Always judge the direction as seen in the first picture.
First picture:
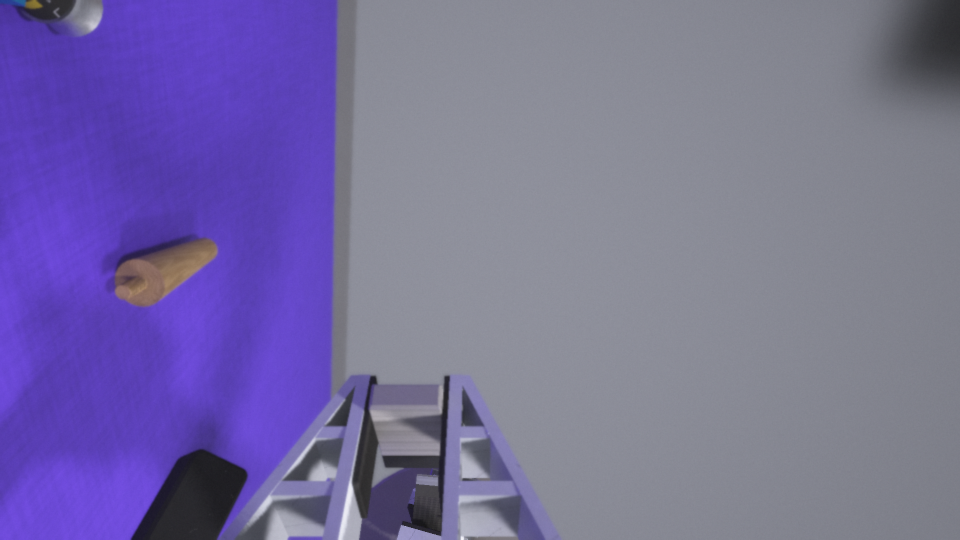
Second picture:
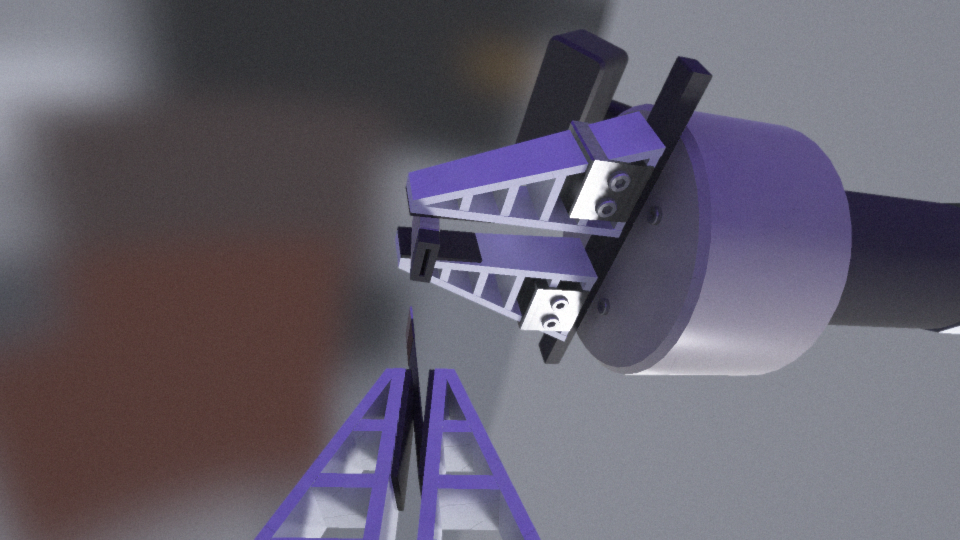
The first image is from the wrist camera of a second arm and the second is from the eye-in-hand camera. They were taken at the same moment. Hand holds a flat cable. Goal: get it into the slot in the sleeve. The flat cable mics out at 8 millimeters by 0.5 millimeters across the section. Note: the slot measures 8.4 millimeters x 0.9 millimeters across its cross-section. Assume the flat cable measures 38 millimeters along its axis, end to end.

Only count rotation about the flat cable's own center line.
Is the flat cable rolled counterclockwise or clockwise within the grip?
Counterclockwise
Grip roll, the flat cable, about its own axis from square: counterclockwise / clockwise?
Counterclockwise
